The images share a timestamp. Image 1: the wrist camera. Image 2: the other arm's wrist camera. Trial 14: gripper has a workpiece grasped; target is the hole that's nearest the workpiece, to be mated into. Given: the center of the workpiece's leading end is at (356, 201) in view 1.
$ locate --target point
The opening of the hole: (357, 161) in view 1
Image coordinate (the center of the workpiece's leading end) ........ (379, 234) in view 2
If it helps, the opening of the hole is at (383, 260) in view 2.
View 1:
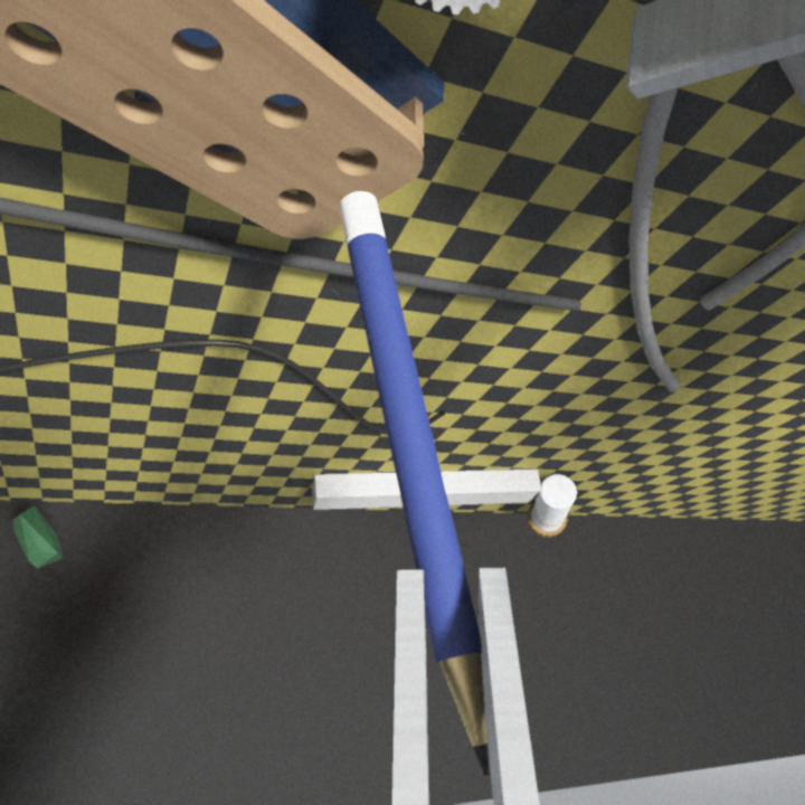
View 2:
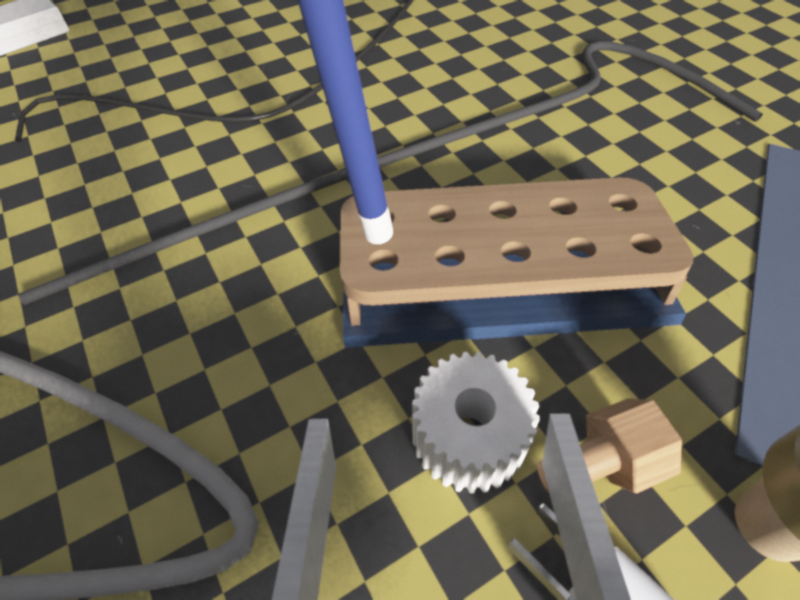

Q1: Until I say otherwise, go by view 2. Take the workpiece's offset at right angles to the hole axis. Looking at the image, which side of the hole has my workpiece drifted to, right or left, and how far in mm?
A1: Left, 0.9 mm
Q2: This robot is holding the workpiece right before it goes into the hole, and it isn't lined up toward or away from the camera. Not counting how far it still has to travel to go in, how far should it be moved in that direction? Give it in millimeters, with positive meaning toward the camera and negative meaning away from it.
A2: +0.9 mm
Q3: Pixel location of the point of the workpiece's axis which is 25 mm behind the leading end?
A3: (365, 180)
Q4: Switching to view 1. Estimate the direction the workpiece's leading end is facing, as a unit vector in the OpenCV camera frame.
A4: [-0.20, -0.90, 0.38]
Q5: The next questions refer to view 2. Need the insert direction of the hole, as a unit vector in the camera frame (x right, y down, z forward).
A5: [0.02, 0.67, 0.74]
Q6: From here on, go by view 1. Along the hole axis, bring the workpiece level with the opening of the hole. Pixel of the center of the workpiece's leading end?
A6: (357, 165)
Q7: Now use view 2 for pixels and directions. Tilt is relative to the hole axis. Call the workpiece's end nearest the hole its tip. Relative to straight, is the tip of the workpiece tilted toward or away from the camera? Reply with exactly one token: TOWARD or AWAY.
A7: AWAY
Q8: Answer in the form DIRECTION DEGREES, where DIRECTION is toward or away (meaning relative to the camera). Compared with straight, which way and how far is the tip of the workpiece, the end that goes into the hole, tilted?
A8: away 9
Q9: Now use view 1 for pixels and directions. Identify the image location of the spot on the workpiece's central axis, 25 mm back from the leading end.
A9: (376, 287)
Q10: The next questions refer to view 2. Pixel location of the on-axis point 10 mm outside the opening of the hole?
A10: (382, 238)
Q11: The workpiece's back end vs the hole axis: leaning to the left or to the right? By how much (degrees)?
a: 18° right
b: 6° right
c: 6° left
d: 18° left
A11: c
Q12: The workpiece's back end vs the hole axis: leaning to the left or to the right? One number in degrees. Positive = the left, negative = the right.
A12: +6
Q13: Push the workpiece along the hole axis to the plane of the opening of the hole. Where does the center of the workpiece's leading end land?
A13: (380, 258)
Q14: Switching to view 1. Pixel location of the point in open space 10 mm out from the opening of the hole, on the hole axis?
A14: (356, 194)
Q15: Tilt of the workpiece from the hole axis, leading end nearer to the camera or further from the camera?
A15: Further
